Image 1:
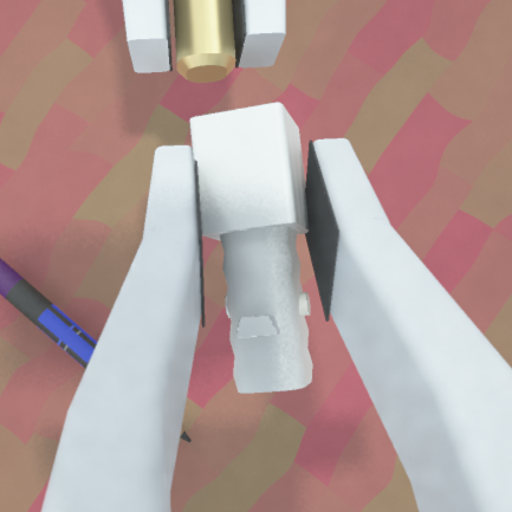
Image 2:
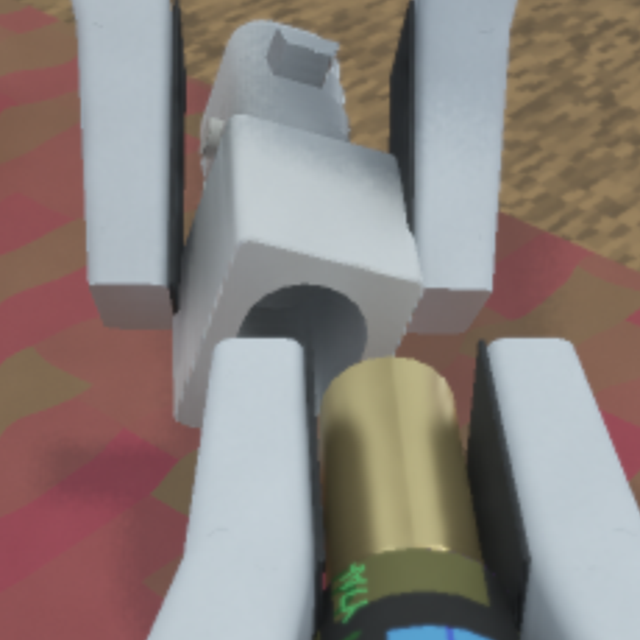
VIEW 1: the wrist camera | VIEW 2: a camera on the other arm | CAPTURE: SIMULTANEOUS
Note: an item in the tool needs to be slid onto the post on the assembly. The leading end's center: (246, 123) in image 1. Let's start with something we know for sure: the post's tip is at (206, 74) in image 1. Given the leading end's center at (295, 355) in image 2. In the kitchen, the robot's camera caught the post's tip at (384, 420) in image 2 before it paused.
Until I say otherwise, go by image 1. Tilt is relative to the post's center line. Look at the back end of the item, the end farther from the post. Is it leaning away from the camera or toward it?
Toward it
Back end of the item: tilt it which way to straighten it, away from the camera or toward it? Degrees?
Away from the camera, 3°
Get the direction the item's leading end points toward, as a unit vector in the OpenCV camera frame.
[-0.10, -0.98, 0.16]
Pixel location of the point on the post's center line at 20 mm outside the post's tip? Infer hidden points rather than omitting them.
(211, 163)
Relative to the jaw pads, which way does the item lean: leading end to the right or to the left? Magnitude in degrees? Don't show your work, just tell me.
Left, 3°
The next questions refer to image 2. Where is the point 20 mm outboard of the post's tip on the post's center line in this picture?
(371, 310)
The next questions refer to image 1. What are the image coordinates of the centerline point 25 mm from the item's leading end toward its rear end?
(259, 235)
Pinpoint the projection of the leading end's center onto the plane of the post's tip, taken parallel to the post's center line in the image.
(243, 72)
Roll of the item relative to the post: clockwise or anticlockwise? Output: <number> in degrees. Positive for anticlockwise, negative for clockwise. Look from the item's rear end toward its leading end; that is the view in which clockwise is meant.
+18
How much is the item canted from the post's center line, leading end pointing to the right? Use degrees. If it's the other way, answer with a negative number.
-2
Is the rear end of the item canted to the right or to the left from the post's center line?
Right
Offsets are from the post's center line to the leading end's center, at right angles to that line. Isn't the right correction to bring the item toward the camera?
Yes
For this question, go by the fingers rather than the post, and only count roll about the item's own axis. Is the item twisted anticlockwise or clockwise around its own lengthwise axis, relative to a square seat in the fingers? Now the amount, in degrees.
Anticlockwise, 17°
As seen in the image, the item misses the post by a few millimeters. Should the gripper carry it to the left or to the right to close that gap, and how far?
To the left, 8.2 mm
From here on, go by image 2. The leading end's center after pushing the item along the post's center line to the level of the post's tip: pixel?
(299, 421)
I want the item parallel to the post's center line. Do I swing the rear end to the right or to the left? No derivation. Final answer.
Right
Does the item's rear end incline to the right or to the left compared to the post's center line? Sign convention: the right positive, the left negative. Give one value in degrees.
-2
